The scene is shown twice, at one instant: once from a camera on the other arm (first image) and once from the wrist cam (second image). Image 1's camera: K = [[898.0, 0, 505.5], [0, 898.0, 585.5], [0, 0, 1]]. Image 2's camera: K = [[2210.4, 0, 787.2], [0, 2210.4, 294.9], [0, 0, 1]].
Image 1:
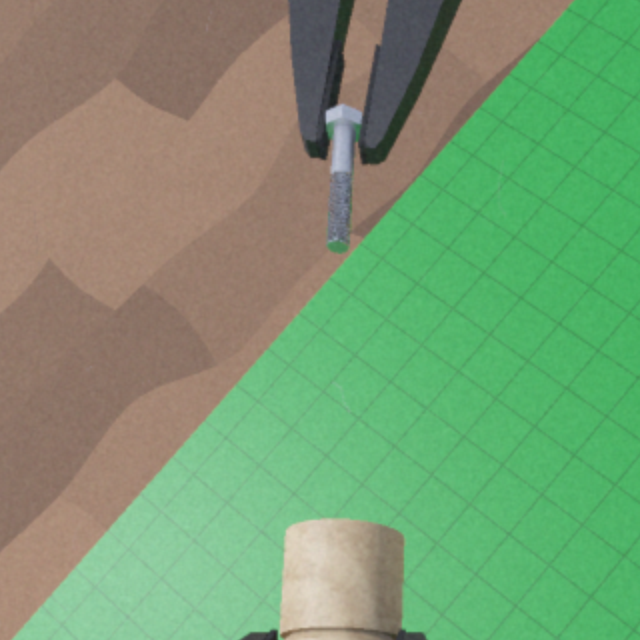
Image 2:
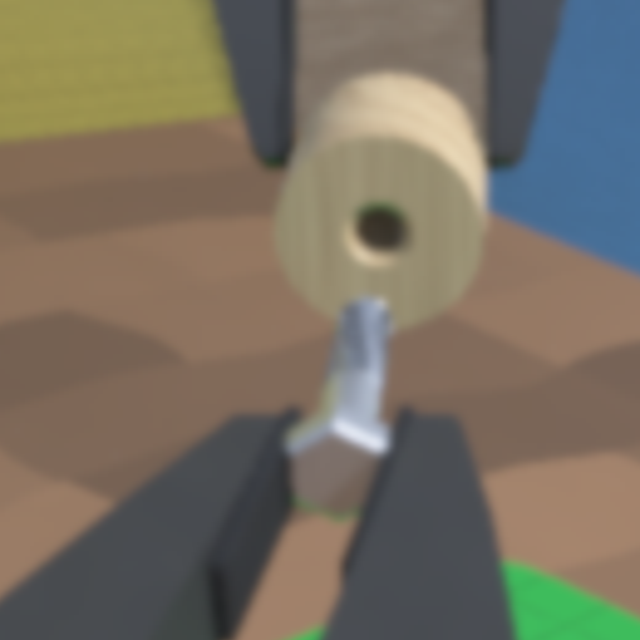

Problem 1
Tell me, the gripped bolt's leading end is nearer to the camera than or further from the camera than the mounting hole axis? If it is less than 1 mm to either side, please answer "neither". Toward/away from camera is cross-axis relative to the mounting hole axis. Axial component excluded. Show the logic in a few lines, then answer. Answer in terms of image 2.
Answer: Image 2: tip at [365, 321], mounting hole at [379, 233]
Image 1: tip at [337, 247], mounting hole at [345, 536]
Let g be the gap along the axis, d the offset away from image 2's camera, and s the offset to the right in image 2
s ≈ 0.0 mm
In image 2 it looks 6.6 mm out along the axis: 0.32 g + 0.95 d = 6.6
In image 1 it looks 49.6 mm out along the axis: 0.96 g - 0.26 d - 0.1 s = 49.6
Solving: g = 49.1 mm, d = -9.6 mm
Final answer: Nearer
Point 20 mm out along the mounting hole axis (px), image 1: [350, 427]
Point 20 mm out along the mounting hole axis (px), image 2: [367, 306]
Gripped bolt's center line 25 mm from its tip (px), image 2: [338, 465]
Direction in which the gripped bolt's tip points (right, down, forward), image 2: [-0.11, -0.35, 0.93]
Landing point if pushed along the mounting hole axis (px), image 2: [395, 137]
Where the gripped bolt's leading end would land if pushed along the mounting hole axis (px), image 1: [324, 519]
